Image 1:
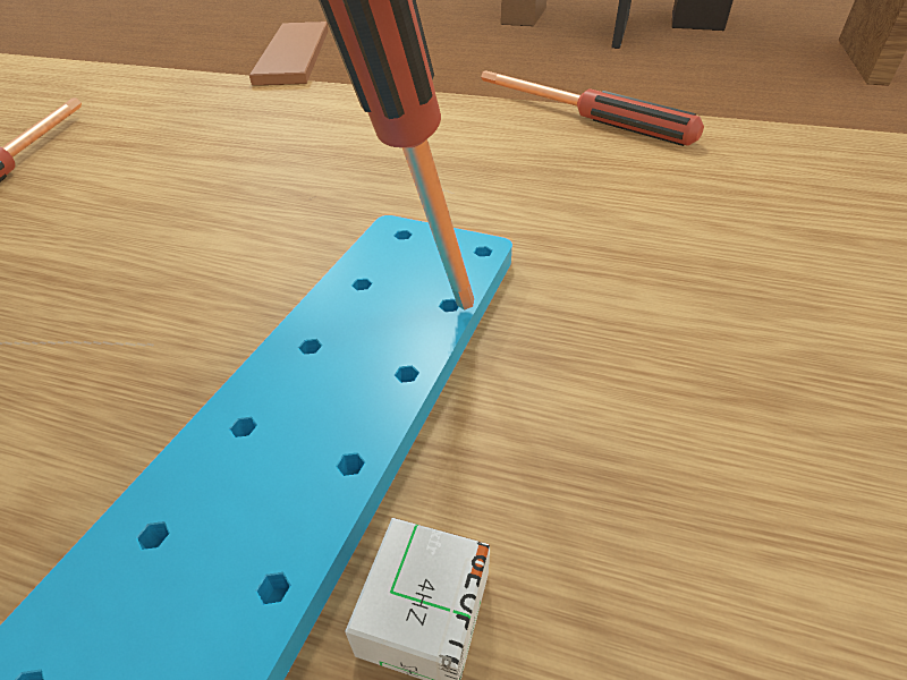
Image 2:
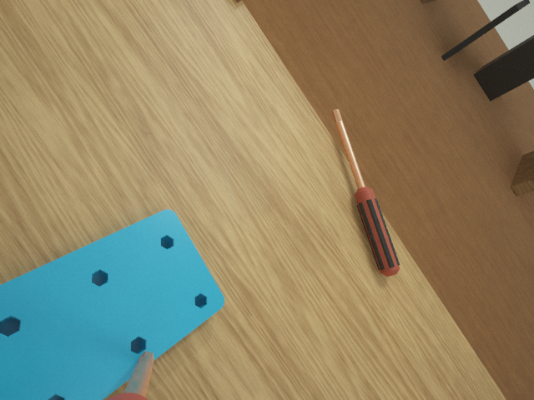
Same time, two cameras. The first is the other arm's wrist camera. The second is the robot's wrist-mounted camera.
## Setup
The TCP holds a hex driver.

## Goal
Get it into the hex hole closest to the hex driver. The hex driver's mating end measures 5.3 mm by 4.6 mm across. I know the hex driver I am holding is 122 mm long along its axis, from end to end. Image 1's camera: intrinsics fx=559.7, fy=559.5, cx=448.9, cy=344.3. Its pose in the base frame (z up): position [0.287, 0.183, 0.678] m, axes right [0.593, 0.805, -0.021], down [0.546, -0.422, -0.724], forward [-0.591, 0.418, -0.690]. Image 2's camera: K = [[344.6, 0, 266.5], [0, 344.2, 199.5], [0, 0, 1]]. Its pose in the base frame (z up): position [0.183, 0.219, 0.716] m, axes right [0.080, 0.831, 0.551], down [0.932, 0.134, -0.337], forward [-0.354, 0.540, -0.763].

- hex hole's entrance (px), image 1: (449, 305)
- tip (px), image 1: (466, 302)
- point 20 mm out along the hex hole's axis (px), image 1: (447, 247)
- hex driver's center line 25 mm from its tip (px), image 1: (449, 250)
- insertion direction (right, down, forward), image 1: [0.02, 0.72, 0.69]
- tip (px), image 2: (147, 358)
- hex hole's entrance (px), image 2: (138, 345)
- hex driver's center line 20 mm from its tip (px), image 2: (142, 371)
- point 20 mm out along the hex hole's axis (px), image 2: (154, 344)
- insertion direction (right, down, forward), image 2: [-0.55, 0.34, 0.76]
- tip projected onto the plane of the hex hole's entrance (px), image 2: (145, 358)
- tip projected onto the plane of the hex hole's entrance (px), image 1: (466, 309)

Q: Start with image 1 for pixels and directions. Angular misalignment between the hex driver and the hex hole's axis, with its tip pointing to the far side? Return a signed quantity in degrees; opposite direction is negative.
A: +18

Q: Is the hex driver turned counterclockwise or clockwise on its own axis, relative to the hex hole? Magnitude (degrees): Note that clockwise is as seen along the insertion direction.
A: 10 degrees counterclockwise

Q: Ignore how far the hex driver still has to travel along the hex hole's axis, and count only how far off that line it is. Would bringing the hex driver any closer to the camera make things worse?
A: Yes

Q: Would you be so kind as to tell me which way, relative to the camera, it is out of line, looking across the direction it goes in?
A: Toward the camera

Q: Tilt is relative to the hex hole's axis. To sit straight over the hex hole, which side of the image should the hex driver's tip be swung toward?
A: Left

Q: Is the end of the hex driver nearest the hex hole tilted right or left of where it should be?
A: right
